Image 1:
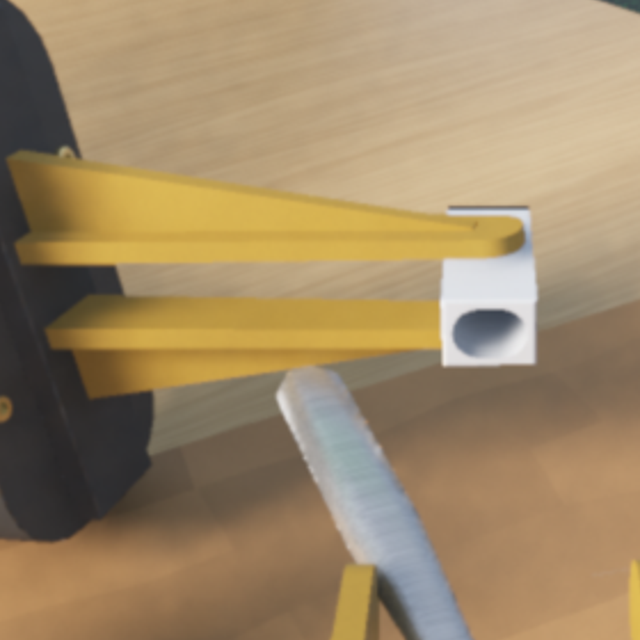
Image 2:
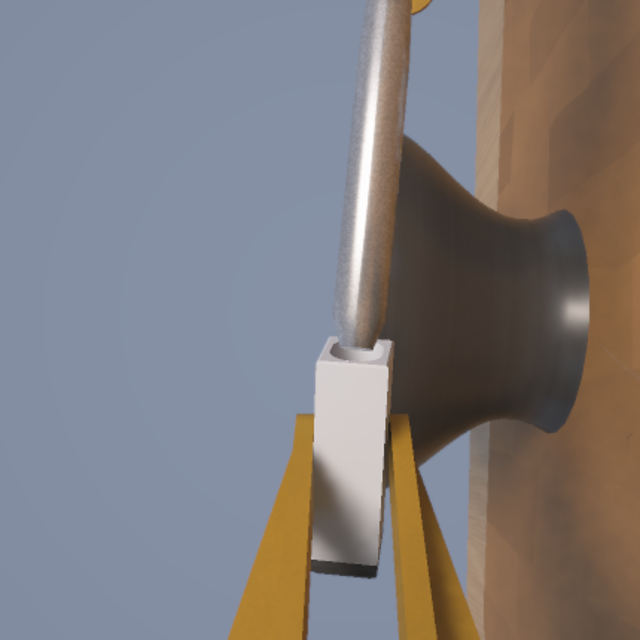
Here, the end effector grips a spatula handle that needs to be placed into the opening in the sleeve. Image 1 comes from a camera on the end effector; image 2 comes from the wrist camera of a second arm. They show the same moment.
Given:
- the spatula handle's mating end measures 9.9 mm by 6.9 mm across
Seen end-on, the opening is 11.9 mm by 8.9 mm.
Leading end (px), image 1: [304, 379]
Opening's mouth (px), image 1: [489, 333]
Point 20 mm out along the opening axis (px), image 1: [490, 400]
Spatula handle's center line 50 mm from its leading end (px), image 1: [410, 581]
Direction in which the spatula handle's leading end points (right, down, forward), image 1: [-0.39, -0.50, 0.77]
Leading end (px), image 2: [356, 348]
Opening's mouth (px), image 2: [357, 350]
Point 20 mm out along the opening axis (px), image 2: [362, 232]
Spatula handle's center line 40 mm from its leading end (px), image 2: [384, 56]
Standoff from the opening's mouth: 9 mm
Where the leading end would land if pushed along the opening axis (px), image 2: [353, 414]
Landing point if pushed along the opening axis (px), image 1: [311, 349]
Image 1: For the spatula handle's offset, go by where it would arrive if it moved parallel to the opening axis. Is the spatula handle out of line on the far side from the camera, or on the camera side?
On the far side from the camera, 7 mm.
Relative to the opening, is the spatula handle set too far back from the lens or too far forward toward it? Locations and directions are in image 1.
Too far back from the lens, 7 mm.
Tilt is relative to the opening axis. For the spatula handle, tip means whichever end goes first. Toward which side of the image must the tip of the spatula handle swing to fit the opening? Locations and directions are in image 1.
Right
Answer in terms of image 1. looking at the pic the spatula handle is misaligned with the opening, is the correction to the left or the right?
to the right
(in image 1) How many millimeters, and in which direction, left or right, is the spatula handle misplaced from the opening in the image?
27 mm, left
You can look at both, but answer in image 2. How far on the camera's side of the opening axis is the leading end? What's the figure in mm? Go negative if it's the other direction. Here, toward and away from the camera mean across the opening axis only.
28
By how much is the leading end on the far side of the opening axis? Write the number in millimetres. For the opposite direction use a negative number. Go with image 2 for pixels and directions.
-28
